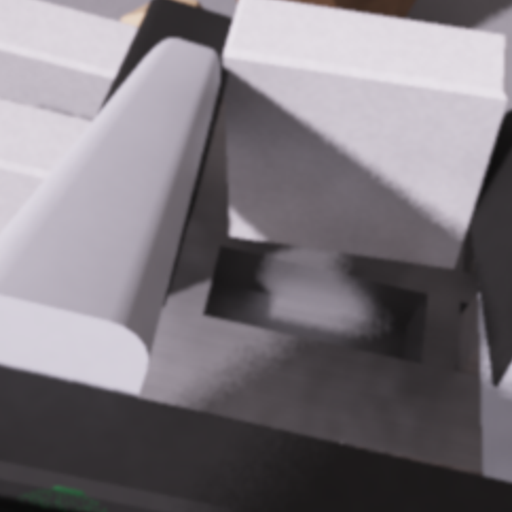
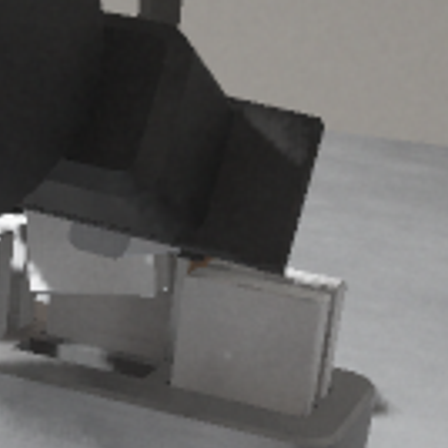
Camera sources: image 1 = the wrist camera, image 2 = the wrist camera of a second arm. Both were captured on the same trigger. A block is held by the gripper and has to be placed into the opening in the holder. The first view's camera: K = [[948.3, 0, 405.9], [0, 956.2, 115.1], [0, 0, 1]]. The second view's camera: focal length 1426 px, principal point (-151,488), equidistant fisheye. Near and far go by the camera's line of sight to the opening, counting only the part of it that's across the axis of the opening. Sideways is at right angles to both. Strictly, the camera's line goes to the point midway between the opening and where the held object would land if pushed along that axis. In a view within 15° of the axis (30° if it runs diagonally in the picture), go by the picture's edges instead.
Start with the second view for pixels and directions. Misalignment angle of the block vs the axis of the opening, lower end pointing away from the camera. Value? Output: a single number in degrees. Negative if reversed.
-4
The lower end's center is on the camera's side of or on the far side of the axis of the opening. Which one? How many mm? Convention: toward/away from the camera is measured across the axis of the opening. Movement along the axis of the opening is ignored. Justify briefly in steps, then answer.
The second view: lower end at (99,292), opening at (85,357)
The first view: lower end at (346,225), opening at (320,304)
Let g be the gap along the axis, d the offset away from the second view's camera, and s the offset to the right in the second view
s ≈ 1.3 mm
In the second view it looks 13.1 mm out along the axis: 0.96 g + 0.28 d = 13.1
In the first view it looks 9.5 mm out along the axis: 0.47 g + 0.72 d + 0.51 s = 9.5
Solving: g = 12.4 mm, d = 4.2 mm
=> 4.2 mm to the far side
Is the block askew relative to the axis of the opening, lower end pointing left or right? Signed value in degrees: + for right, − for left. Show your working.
Lower end at (99,292)
10 mm back along its center line: (97,241)
If it were straight, that would be at (104,242)
The difference has a component of 7.8 px left
At about 5.13 px/mm, that's 7.8 / 5.13 = 1.5 mm
Its back end leans asin(1.5 / 10) = 9° that way, so its lower end points right
=> +9
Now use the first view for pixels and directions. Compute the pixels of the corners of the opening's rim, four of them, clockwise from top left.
(220,245), (428,294), (421,363), (202,315)
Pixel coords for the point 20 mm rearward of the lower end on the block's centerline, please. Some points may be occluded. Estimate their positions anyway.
(361,119)
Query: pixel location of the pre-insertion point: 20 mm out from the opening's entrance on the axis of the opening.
(359,225)
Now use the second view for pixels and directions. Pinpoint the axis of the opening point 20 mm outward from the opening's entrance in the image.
(96,258)
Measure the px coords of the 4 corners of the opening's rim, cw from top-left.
(10,348), (30,337), (159,367), (142,378)
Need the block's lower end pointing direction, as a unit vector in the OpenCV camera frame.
[0.08, 0.95, 0.29]
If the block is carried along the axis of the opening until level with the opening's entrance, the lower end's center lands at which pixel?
(92,352)
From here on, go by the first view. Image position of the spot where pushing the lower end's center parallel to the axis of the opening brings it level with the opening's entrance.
(324,273)
